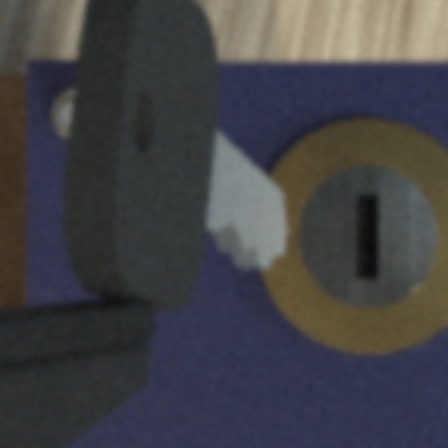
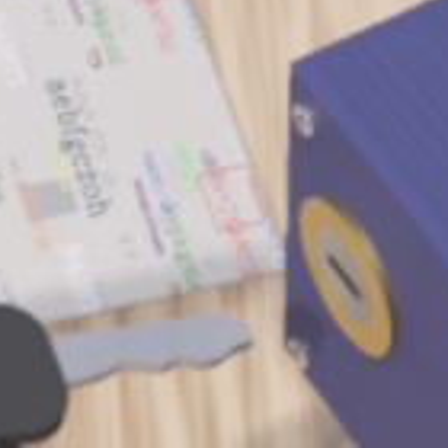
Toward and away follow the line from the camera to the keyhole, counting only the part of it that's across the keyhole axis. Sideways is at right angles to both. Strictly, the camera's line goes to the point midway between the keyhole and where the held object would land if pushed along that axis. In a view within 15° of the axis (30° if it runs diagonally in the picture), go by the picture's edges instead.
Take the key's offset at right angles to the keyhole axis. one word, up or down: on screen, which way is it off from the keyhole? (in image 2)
down
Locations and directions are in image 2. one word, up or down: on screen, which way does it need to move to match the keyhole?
up
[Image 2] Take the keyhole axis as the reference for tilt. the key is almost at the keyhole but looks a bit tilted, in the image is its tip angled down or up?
its tip is angled down.
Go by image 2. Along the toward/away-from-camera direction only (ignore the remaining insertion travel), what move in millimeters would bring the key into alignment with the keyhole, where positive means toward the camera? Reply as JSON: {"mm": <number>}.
{"mm": 2.5}
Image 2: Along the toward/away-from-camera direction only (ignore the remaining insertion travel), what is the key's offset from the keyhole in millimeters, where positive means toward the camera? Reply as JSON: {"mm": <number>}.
{"mm": -2.5}
